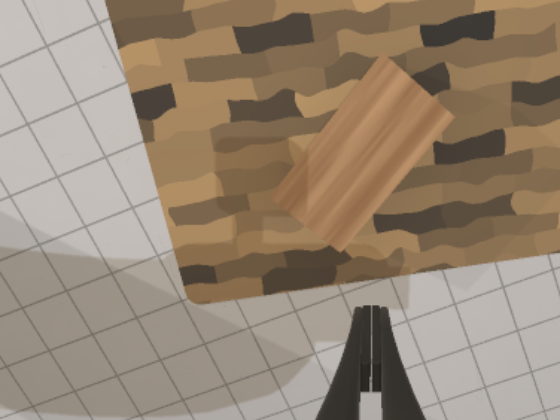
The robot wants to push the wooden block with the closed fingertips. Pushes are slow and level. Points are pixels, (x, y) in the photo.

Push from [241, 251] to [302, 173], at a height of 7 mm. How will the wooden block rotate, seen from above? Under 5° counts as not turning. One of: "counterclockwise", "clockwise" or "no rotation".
clockwise
